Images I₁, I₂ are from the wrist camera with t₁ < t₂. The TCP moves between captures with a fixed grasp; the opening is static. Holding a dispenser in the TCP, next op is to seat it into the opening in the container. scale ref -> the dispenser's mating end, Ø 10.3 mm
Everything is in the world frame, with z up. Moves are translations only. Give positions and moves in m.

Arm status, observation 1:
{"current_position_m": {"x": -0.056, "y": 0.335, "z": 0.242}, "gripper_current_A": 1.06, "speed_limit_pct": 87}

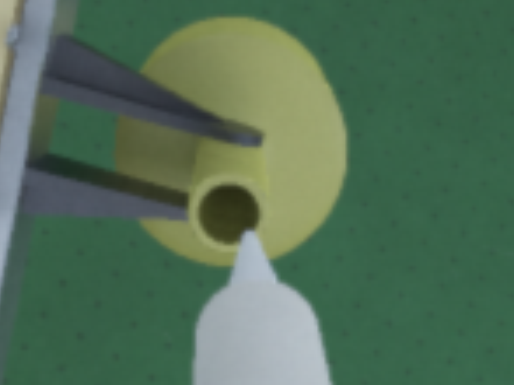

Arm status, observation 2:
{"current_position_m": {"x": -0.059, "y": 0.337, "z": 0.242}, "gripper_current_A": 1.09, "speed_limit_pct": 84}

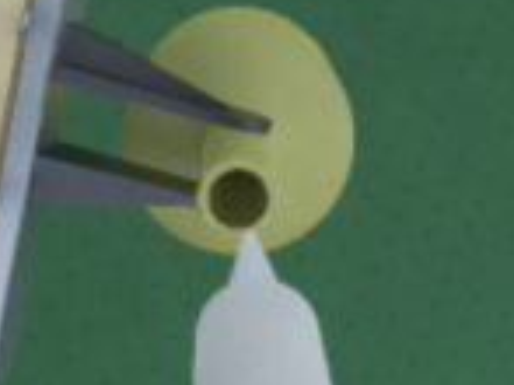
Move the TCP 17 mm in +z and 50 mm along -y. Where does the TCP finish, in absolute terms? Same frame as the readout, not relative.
{"x": -0.059, "y": 0.287, "z": 0.259}

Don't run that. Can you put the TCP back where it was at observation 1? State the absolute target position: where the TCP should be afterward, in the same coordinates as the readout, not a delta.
{"x": -0.056, "y": 0.335, "z": 0.242}
